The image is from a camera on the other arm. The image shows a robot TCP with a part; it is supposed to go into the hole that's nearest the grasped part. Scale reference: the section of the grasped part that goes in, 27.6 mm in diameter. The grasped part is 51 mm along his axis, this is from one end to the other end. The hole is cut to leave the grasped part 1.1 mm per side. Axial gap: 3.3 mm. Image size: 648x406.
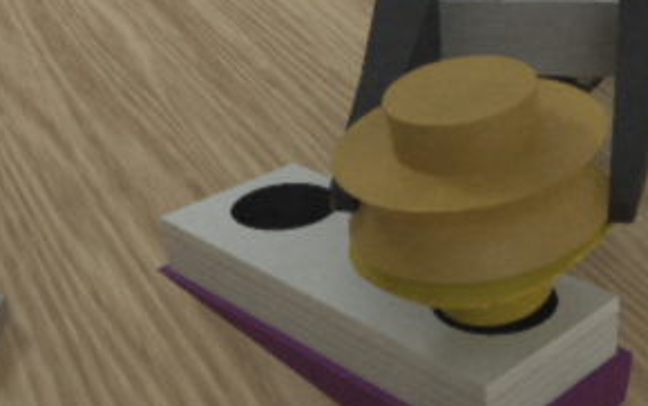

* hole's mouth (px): (494, 299)
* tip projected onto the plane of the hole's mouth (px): (494, 302)
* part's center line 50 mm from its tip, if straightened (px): (490, 82)
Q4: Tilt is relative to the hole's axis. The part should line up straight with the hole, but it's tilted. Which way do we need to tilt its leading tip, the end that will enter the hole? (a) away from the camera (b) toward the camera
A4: b
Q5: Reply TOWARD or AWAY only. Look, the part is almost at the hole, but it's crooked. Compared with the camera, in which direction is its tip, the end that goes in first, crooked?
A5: AWAY
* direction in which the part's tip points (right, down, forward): [0.15, 0.81, 0.56]
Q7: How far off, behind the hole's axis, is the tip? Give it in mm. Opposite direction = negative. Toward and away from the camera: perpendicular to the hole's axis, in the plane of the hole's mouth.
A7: -1.1
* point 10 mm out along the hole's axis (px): (493, 262)
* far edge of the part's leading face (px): (492, 258)
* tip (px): (494, 289)
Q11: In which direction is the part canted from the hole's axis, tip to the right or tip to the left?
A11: right
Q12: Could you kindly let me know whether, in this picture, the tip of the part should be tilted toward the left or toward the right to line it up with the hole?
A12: The tip should be tilted toward the left.
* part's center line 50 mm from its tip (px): (459, 92)
